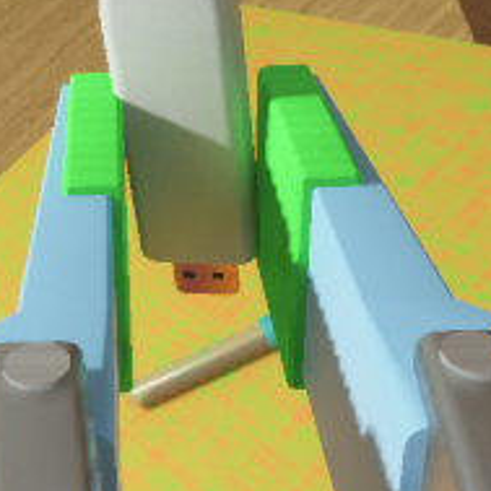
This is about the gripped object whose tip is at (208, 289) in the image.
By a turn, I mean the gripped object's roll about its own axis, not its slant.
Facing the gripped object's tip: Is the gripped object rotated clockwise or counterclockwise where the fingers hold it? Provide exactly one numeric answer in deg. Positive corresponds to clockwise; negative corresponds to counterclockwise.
-14.9
